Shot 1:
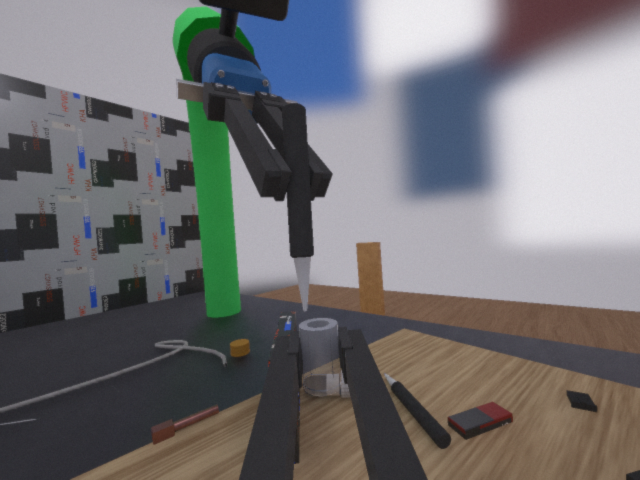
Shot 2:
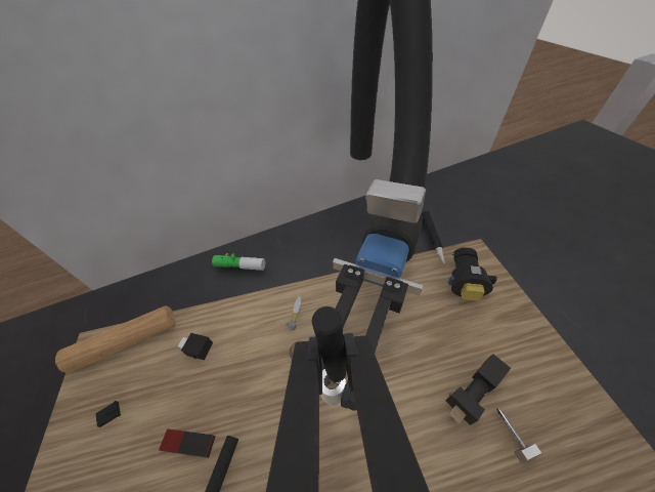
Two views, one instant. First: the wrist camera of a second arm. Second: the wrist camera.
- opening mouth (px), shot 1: (318, 323)
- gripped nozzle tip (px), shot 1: (305, 310)
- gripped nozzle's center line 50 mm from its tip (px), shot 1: (299, 215)
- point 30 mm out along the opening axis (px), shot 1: (313, 266)
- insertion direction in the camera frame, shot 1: [0.08, 1.00, 0.02]
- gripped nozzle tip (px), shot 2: (338, 383)
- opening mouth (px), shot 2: (331, 381)
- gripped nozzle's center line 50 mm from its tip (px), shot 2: (334, 361)
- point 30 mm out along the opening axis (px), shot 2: (330, 368)
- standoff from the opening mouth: 7.2 mm
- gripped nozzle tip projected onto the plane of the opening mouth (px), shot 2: (339, 385)
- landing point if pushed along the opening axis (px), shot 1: (306, 324)
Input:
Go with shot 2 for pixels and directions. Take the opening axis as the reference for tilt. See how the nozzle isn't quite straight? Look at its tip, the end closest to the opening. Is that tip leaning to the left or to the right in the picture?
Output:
Right
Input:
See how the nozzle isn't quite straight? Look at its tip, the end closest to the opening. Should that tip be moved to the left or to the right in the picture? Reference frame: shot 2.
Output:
Left
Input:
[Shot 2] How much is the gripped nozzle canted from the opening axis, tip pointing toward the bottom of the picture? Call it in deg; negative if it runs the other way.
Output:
-1
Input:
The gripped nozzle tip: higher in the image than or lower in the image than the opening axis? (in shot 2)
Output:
lower
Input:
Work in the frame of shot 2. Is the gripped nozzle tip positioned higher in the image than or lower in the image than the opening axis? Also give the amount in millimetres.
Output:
lower, 3.3 mm
